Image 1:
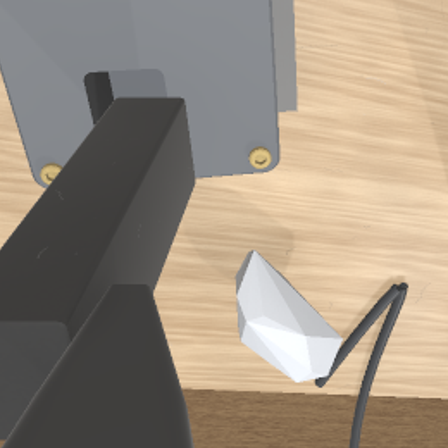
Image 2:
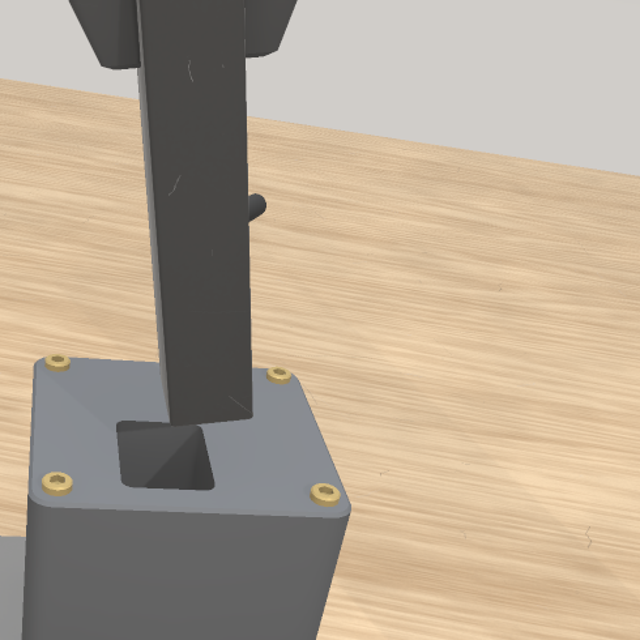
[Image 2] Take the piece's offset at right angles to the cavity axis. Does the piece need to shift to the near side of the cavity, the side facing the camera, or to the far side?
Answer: near

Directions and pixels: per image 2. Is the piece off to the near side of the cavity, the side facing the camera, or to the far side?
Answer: far

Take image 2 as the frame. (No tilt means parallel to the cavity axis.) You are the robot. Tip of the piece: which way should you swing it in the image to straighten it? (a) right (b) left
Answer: b

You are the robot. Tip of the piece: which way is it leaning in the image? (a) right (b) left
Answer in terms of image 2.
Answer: a

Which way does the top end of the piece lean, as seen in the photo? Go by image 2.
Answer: Left

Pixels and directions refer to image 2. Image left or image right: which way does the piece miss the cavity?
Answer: Image right
